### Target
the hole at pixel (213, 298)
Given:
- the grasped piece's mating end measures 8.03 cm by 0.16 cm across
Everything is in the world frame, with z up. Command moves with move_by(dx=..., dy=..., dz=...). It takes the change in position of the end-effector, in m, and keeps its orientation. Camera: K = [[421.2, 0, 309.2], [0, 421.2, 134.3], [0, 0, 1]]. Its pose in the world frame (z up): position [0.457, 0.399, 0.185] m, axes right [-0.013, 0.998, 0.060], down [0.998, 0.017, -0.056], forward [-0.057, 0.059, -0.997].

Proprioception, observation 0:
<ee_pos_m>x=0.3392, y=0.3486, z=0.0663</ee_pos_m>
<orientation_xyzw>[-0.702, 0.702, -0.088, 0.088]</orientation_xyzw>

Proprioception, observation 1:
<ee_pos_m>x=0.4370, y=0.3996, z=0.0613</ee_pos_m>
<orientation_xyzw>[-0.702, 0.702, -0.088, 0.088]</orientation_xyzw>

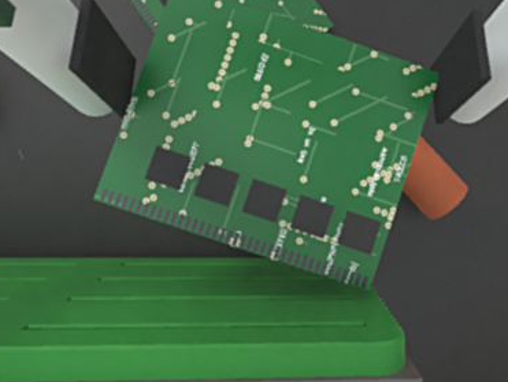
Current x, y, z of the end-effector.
x=0.4370, y=0.3996, z=0.0613
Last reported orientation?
[-0.702, 0.702, -0.088, 0.088]
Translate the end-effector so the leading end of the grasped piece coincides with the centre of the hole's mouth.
move_by(dx=0.0162, dy=-0.0061, dz=-0.0061)
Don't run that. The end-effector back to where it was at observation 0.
move_by(dx=-0.0978, dy=-0.0510, dz=0.0050)
